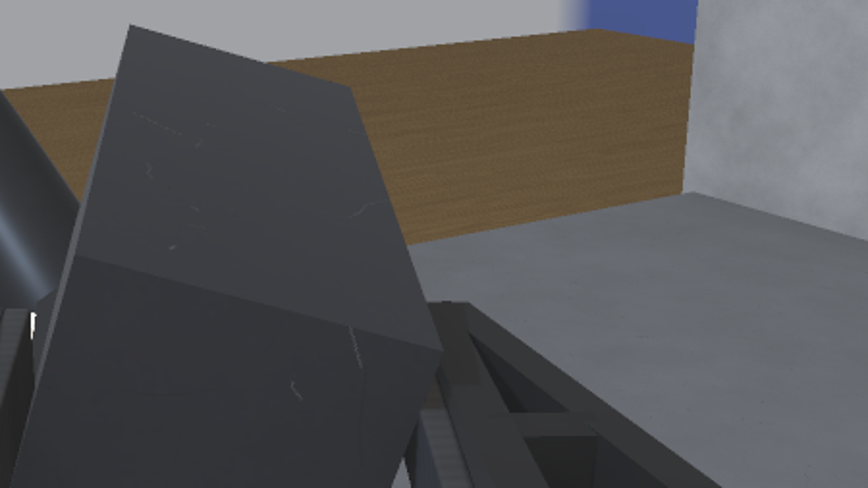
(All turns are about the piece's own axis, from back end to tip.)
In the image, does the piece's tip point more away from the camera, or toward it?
away
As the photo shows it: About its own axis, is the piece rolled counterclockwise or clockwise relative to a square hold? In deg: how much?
16.8° clockwise
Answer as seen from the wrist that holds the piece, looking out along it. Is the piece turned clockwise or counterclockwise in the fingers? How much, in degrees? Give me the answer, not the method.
16.8° clockwise
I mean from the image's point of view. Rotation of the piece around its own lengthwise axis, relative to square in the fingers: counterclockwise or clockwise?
clockwise
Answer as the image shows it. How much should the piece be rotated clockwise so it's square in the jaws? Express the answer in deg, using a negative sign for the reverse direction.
-16.8
